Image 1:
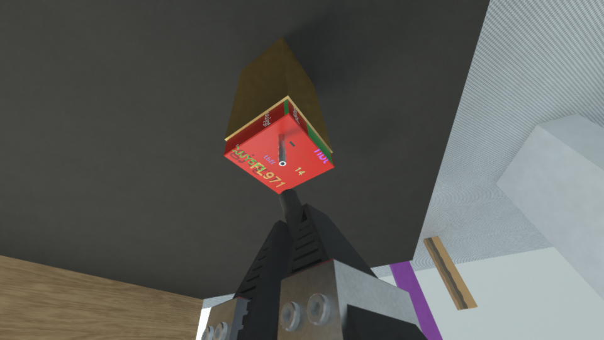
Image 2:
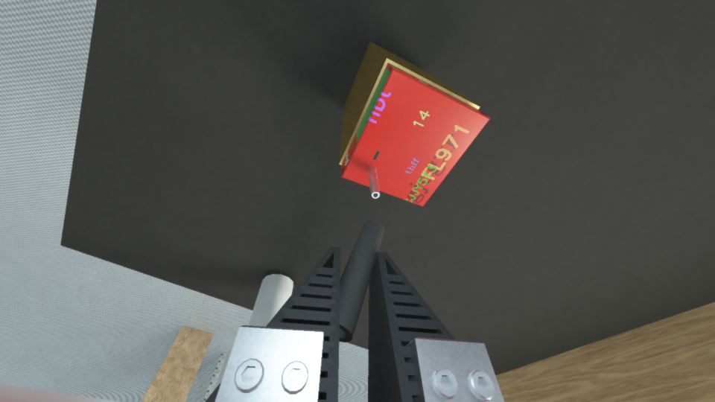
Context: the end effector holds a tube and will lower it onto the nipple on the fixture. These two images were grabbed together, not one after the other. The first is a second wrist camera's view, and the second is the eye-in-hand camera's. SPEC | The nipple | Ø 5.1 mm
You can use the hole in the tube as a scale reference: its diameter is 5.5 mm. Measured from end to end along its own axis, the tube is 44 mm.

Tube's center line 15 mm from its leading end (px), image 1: (296, 218)

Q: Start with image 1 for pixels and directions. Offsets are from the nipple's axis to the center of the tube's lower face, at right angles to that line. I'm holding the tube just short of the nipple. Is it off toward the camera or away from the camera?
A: It's off toward the camera.

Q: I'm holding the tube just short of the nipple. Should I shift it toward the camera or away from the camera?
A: I should shift it away from the camera.
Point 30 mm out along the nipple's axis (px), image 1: (284, 209)
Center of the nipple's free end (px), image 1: (282, 163)
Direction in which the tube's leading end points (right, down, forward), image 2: [0.29, -0.53, 0.80]
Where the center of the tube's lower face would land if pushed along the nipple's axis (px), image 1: (285, 160)

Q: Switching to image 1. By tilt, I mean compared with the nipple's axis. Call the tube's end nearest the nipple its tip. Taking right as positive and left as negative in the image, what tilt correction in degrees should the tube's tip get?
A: 12°

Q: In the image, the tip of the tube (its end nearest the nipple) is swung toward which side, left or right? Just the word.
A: left
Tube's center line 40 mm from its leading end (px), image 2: (341, 318)
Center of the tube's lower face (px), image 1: (287, 195)
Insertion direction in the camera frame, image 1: [-0.09, -0.74, 0.67]
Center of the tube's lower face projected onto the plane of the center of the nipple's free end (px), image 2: (369, 194)

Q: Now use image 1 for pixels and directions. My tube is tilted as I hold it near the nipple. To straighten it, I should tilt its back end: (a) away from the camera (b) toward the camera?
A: a
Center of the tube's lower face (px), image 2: (373, 228)
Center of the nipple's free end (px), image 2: (375, 195)
